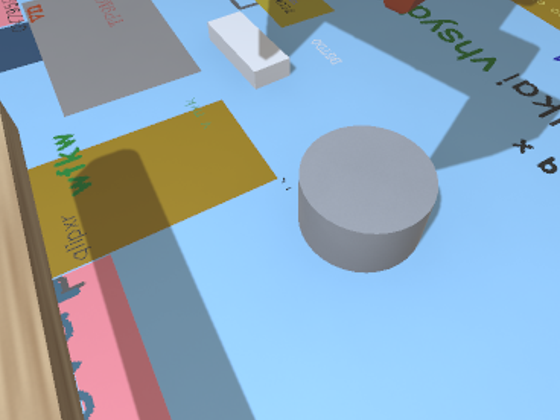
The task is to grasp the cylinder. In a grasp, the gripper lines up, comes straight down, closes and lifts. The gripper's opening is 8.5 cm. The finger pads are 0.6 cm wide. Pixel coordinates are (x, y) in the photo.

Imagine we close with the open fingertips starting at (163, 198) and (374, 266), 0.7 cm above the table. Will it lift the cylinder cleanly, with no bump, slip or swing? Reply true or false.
false
